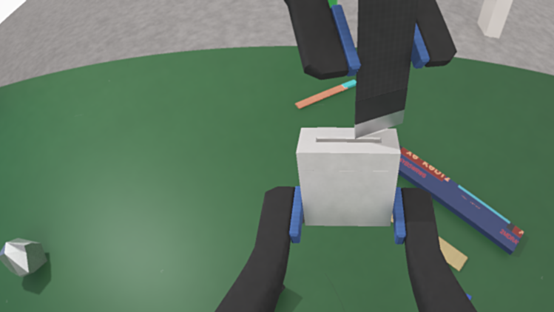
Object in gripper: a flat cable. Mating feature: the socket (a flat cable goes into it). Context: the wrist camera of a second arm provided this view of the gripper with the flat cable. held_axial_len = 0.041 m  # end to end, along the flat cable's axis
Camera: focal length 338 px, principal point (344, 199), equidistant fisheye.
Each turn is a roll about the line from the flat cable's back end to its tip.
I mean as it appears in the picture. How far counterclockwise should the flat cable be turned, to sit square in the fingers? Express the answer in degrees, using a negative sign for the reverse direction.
-9
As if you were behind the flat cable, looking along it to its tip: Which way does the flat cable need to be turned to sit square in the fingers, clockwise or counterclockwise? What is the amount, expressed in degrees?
9° clockwise
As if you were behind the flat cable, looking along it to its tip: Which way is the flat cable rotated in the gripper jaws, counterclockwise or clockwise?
counterclockwise
